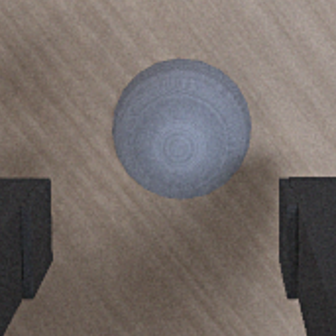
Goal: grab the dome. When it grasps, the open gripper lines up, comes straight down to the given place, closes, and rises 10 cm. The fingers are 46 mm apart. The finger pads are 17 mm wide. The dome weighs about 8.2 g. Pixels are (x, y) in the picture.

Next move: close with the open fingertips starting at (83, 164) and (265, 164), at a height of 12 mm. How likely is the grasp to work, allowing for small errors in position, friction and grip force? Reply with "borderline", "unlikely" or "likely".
borderline
